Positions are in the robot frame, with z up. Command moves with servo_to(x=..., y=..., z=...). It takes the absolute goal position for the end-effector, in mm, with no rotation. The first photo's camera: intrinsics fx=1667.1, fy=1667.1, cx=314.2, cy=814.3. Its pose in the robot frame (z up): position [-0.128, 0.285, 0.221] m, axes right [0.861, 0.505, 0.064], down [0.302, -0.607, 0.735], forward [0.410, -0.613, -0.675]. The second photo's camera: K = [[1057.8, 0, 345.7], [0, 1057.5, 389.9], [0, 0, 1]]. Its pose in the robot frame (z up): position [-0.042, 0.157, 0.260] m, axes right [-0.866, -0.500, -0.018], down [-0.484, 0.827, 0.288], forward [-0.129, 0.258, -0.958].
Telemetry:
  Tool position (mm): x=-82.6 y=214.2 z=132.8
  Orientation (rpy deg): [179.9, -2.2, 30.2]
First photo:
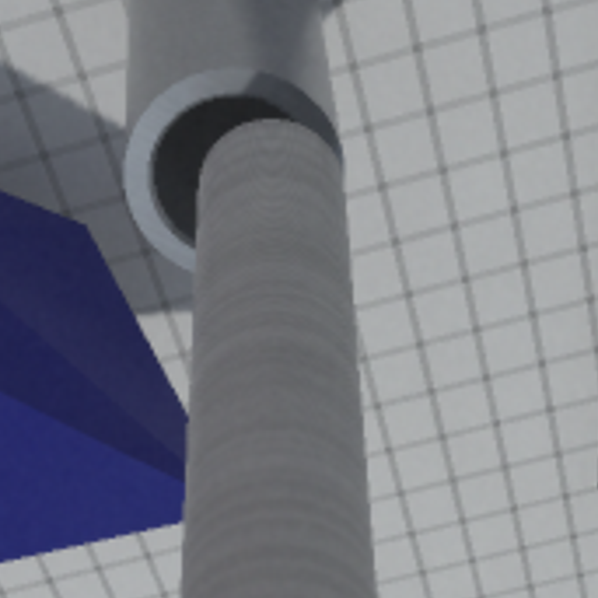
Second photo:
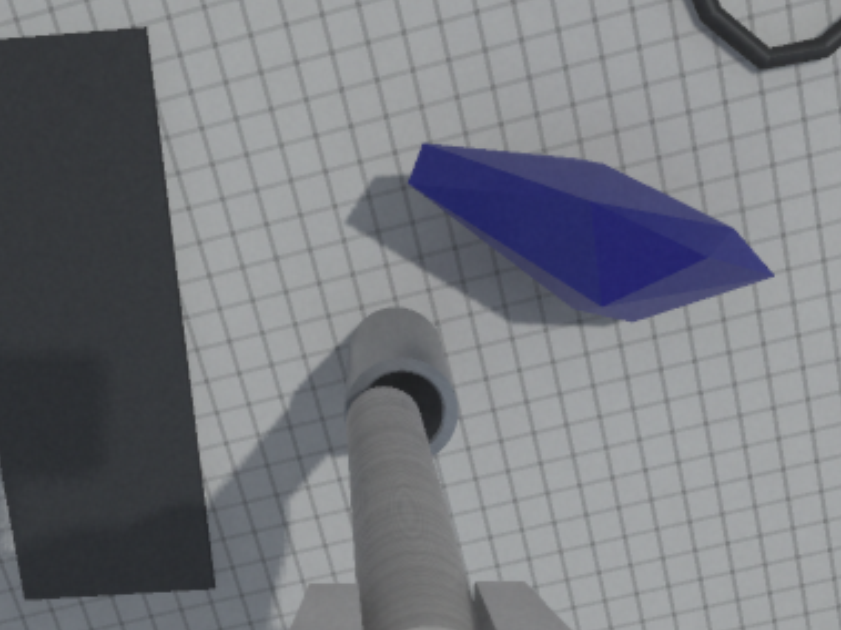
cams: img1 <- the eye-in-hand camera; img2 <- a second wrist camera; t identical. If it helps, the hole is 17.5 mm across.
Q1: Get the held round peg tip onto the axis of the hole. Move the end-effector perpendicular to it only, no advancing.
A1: servo_to(x=-85.5, y=211.7, z=132.8)
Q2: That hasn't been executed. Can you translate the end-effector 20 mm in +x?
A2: servo_to(x=-62.6, y=214.2, z=132.8)
